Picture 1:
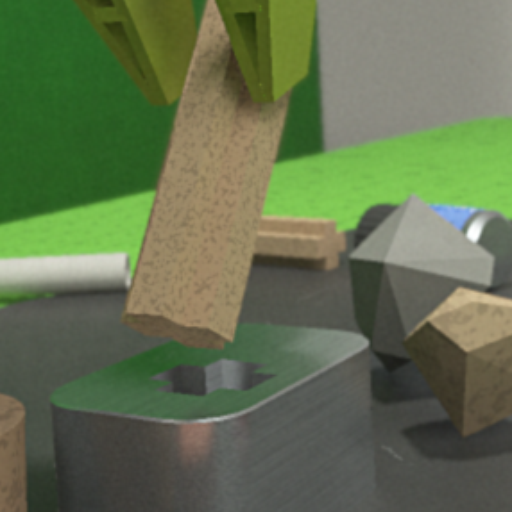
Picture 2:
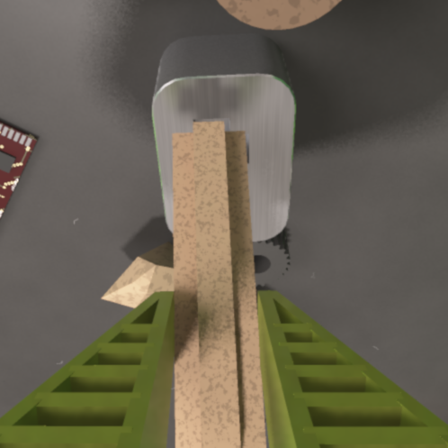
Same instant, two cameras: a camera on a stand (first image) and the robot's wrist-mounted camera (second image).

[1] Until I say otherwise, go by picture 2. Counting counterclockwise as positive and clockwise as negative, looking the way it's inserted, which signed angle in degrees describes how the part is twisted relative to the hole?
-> -2°
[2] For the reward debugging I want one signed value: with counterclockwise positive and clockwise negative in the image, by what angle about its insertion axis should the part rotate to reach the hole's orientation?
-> 2°
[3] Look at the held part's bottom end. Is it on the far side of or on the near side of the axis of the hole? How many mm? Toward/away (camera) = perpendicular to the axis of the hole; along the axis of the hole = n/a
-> Near side, 10.2 mm
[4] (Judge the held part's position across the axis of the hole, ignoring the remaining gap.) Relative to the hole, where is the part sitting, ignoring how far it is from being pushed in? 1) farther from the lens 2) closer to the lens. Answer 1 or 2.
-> 2
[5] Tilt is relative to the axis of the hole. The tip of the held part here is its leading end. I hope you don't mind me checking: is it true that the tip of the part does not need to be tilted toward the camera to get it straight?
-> Yes
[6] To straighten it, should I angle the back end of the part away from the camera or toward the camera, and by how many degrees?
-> Toward the camera, 32 degrees
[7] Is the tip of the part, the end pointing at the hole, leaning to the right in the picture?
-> No
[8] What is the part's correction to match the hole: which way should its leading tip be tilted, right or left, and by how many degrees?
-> Right, 2 degrees
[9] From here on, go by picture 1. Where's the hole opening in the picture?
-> x=212, y=376
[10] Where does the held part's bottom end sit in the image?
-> x=175, y=331
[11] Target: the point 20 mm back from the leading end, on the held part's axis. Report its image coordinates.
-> x=205, y=215
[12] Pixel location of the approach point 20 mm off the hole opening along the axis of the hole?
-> x=205, y=259
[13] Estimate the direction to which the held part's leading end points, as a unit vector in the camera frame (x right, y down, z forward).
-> [-0.21, 0.91, -0.37]
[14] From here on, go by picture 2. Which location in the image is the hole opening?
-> x=212, y=150
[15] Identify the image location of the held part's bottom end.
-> x=208, y=138
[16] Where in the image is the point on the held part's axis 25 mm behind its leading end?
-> x=212, y=238
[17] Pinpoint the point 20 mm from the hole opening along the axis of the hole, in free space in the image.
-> x=213, y=196
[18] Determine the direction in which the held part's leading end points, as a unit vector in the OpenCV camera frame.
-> [-0.03, -0.93, 0.35]
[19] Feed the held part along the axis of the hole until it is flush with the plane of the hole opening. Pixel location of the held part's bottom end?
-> x=208, y=117
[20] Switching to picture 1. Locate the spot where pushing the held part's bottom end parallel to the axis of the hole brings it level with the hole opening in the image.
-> x=179, y=394
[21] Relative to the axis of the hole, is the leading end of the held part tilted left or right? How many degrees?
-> Left, 17 deg
